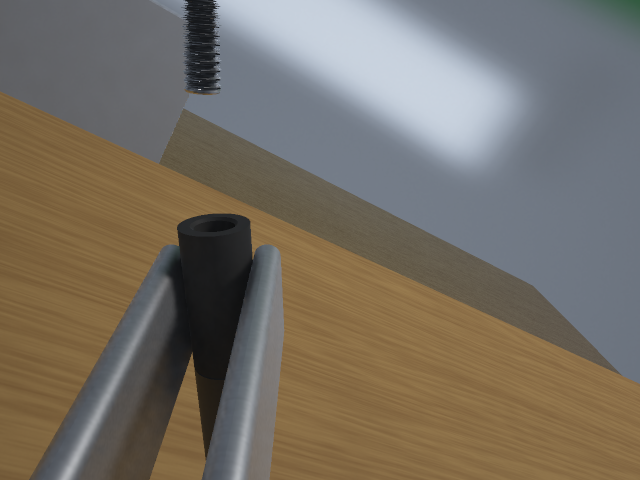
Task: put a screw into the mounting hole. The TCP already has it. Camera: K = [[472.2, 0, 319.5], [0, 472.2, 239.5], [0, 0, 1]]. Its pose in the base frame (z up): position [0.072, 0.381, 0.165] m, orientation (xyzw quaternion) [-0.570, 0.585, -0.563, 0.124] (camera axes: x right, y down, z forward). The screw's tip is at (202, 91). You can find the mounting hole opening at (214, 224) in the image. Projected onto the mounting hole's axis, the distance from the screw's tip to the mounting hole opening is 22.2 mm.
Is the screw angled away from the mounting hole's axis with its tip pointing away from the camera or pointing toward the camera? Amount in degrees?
away, 6 degrees
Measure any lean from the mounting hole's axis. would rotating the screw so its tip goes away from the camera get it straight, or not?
no
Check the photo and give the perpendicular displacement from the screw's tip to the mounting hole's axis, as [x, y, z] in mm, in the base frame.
[-0.5, 0.2, 0.0]
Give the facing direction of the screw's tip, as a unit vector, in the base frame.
[-0.10, -0.41, -0.91]
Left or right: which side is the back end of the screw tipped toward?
Right
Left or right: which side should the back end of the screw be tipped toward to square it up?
Left
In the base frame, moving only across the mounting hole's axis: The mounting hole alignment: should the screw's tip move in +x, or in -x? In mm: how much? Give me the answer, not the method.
0 mm
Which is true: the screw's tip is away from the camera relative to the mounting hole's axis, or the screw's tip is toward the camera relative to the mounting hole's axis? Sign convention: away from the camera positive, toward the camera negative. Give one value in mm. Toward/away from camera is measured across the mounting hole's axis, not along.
1
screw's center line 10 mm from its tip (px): (201, 23)
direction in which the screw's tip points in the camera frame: [-0.09, 0.89, 0.44]
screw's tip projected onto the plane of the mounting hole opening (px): (214, 223)
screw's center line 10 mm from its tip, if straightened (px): (196, 23)
